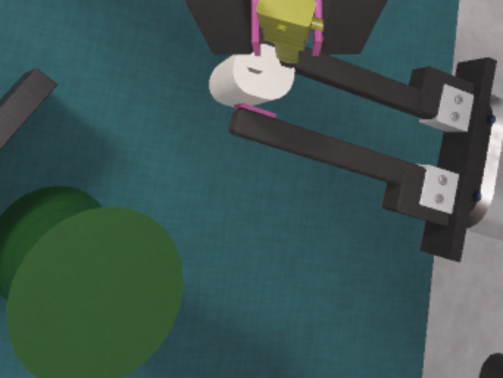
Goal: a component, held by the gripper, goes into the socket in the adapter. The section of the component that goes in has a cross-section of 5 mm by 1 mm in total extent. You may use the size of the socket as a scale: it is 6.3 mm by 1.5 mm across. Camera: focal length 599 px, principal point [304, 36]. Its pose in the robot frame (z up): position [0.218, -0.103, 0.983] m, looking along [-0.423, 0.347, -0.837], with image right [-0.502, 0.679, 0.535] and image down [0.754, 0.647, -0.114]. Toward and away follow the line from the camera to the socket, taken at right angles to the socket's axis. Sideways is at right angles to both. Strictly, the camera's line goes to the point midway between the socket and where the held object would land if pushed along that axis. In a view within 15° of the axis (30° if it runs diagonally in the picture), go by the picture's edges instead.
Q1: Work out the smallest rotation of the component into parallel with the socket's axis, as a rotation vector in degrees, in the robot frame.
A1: [-16, -6, 0]

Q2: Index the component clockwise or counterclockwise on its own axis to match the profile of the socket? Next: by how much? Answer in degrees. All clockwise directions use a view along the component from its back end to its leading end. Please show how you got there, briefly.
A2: Across its leading end, its midline runs from [279, 63] to [294, 68]
Matched to the socket, that would run from [279, 64] to [294, 67]
So it's rolled about 2° clockwise
Answer: counterclockwise, 2°

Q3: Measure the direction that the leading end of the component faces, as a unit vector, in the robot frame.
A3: [-0.20, 0.48, -0.85]

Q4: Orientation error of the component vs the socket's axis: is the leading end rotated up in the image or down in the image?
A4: down

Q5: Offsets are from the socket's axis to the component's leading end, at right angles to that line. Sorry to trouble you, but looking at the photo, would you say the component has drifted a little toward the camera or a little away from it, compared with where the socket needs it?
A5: away

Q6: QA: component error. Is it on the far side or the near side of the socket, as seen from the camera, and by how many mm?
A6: Far side, 2.0 mm

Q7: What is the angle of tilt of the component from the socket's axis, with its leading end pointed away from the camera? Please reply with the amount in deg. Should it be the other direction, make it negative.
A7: +13

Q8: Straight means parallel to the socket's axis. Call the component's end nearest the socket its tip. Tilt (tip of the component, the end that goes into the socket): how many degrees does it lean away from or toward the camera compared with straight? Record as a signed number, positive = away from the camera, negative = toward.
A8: 13°

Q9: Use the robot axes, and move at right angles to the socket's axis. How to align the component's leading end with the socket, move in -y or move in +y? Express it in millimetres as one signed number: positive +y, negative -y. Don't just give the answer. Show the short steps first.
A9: Move down in the image ≈ -3.0 mm, along [0.47, 0.87, 0.15]
Move away from the camera ≈ -2.0 mm, along [-0.88, 0.44, 0.19]
y: -3.0 × 0.87 + -2.0 × 0.44 = -3.5 mm
Answer: -3.5

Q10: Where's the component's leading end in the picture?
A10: [286, 66]

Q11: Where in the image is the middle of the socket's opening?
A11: [254, 71]

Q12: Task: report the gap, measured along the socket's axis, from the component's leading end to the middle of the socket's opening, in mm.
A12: 27.7 mm

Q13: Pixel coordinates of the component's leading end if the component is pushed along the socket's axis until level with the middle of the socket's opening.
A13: [263, 76]

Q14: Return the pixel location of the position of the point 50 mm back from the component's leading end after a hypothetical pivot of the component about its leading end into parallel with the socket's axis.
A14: [351, 36]
